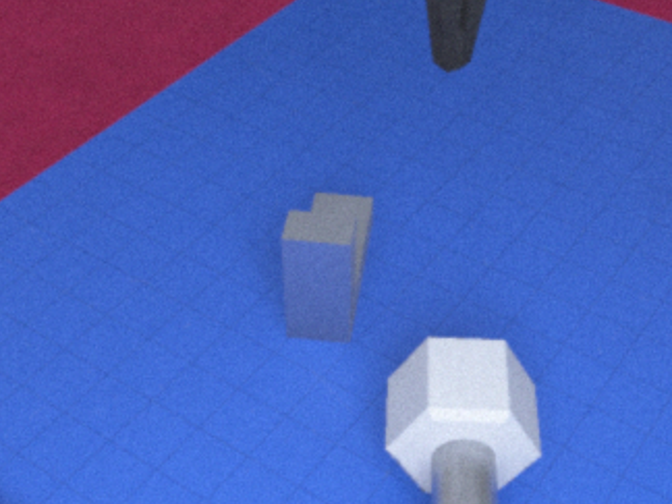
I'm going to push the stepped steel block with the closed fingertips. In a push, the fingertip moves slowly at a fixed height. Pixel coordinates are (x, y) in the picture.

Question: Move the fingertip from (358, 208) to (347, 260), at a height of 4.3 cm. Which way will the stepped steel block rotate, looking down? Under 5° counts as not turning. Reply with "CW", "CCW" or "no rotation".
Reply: CW
